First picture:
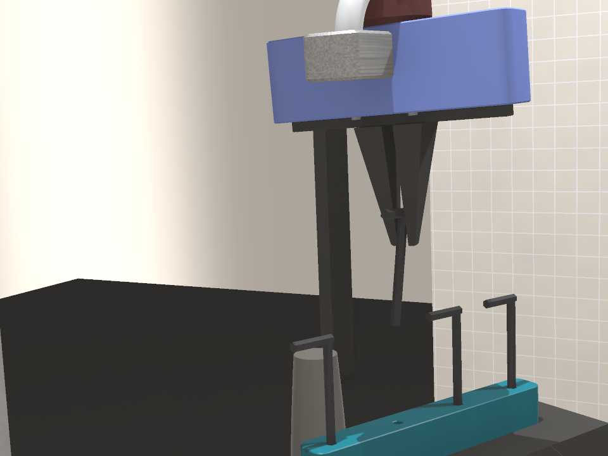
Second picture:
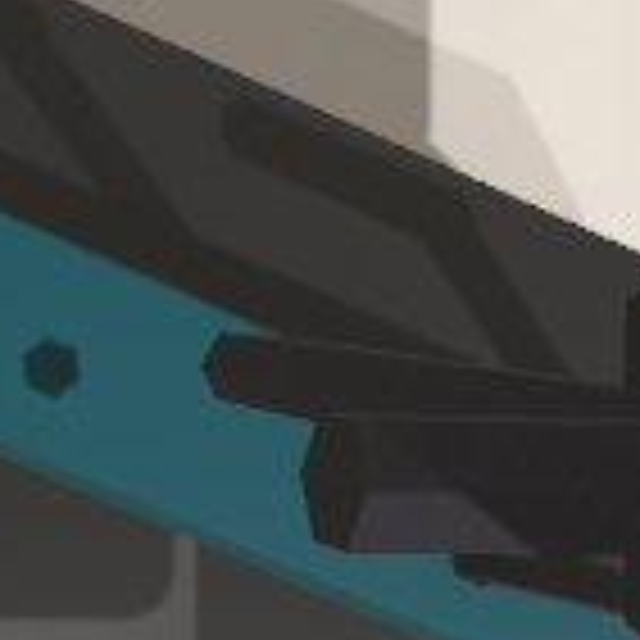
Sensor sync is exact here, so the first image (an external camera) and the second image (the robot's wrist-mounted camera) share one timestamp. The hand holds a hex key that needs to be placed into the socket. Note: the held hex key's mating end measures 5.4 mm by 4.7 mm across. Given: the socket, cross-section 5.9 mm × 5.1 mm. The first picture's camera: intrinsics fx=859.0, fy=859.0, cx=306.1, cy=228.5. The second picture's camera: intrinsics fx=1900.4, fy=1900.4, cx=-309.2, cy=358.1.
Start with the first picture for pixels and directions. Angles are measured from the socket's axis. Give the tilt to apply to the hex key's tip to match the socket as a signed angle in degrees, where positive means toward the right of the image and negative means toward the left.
+5°
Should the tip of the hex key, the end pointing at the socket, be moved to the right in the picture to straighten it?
Yes
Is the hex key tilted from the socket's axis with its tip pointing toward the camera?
Yes
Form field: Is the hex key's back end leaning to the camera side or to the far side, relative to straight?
The back end leans 2° to the far side.
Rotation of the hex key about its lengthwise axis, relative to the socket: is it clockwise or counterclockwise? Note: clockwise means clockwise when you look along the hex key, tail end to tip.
Counterclockwise
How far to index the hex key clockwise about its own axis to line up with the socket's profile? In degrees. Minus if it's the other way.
22
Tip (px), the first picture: (395, 325)
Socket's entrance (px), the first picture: (397, 422)
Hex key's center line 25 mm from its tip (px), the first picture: (398, 281)
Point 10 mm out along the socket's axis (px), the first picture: (397, 405)
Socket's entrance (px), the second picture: (51, 366)
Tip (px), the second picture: (235, 365)
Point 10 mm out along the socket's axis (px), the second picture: (75, 366)
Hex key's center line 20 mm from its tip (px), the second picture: (366, 390)
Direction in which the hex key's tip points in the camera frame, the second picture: [-0.11, -0.07, 0.99]
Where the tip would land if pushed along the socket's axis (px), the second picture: (51, 366)
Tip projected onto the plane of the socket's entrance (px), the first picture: (397, 422)
